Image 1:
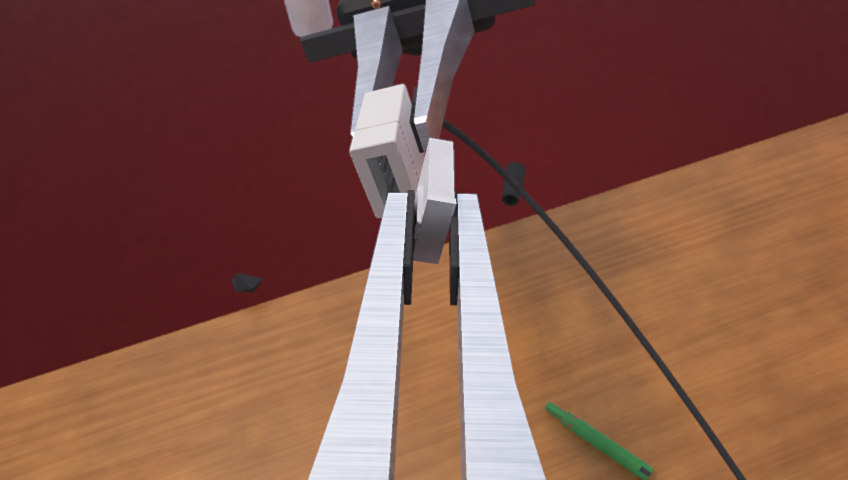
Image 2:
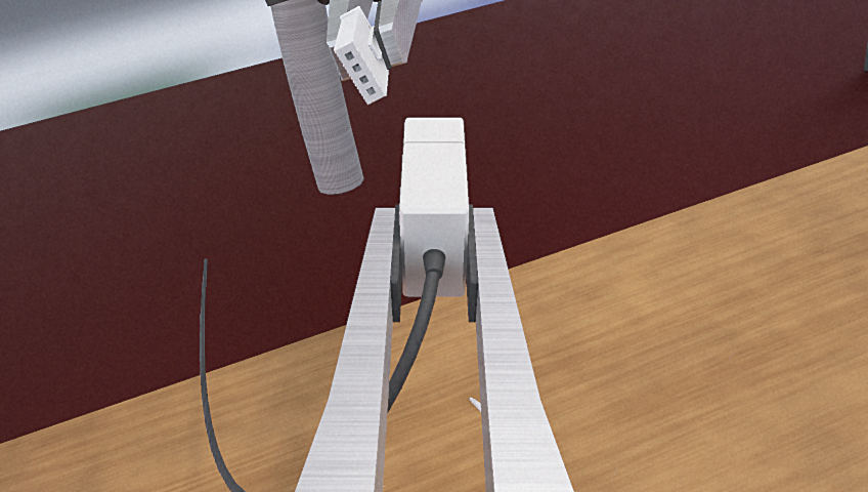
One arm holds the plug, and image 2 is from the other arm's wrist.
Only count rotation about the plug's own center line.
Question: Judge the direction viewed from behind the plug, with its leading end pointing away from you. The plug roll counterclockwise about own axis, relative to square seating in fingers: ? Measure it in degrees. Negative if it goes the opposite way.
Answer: -11
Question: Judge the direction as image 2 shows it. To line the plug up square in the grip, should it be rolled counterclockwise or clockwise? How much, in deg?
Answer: clockwise, 11 degrees
